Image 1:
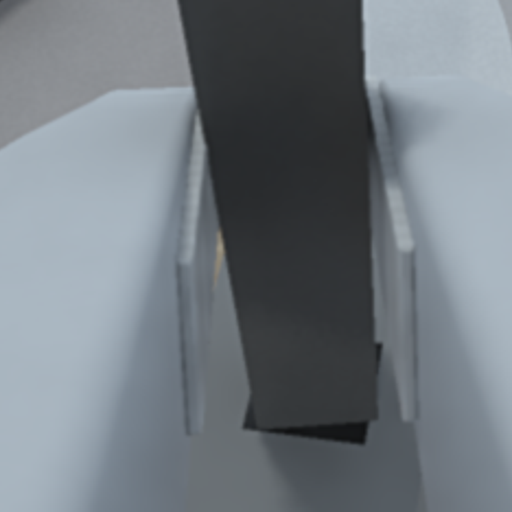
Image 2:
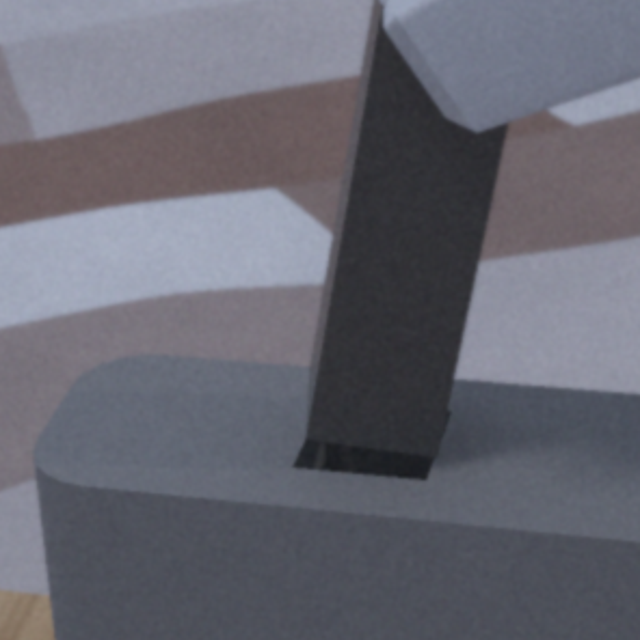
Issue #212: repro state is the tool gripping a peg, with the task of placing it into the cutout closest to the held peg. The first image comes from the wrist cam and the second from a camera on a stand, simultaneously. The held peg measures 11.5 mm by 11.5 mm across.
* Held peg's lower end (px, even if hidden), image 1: (315, 370)
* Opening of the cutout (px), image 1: (314, 385)
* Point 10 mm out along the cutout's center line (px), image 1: (313, 324)
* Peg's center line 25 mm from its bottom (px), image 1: (302, 251)
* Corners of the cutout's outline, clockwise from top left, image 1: (265, 327), (383, 342), (365, 445), (241, 429)
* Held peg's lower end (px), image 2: (371, 416)
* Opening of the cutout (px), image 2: (373, 438)
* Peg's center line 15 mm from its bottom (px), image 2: (399, 271)
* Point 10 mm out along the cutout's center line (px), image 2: (369, 340)
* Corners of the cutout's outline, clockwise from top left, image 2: (323, 399), (452, 410), (426, 480), (291, 467)
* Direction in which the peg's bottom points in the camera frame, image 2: [-0.12, 0.85, 0.51]
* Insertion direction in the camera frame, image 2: [0.07, 0.89, 0.46]
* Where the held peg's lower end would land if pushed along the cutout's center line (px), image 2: (372, 438)
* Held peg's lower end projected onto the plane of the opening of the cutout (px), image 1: (315, 383)
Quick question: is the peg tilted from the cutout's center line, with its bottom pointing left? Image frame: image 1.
No
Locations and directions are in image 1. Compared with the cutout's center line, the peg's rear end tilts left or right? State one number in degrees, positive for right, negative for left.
-2.3
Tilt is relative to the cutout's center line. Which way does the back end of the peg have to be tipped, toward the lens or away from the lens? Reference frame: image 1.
Away from the lens
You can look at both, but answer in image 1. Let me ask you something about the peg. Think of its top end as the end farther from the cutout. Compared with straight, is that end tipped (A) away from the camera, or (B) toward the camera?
B
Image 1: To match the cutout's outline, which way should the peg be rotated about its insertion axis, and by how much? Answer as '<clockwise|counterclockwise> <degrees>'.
clockwise 12.3
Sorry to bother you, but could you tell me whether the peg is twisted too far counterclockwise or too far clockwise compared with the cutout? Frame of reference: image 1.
Counterclockwise
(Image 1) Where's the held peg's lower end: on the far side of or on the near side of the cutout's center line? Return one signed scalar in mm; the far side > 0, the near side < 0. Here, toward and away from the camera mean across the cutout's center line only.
0
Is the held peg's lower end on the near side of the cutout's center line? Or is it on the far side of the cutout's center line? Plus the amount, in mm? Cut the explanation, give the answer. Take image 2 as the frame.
0 mm
